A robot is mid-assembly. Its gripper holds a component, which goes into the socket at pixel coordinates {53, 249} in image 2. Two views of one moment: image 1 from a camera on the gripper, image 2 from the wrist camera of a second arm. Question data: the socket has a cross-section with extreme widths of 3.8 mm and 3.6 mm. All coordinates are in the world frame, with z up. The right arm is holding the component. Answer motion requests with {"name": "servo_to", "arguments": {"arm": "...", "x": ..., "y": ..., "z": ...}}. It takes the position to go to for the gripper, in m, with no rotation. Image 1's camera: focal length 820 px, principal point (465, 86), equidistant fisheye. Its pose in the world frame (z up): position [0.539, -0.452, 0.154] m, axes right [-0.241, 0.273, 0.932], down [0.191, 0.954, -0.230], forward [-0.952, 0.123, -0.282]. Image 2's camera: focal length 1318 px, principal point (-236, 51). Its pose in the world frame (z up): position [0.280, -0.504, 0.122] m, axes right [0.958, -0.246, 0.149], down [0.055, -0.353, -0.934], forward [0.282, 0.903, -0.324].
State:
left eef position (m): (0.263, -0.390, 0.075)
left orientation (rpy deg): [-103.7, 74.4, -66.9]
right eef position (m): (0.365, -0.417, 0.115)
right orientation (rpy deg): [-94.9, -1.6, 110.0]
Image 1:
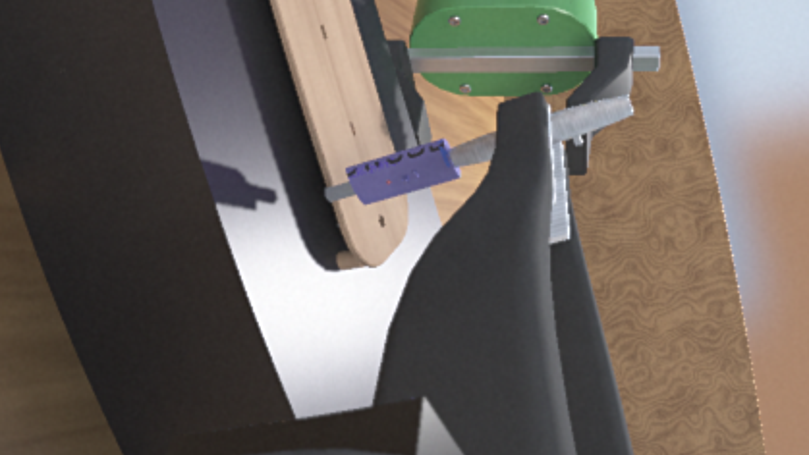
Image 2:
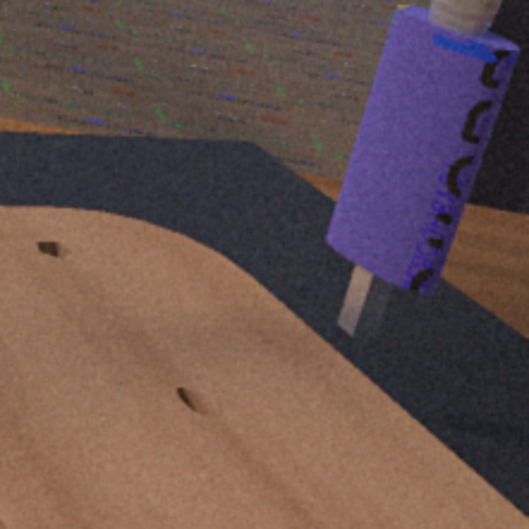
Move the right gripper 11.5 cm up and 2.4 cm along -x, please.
{"name": "servo_to", "arguments": {"arm": "right", "x": 0.341, "y": -0.417, "z": 0.230}}

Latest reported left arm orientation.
[-103.7, 74.4, -66.9]
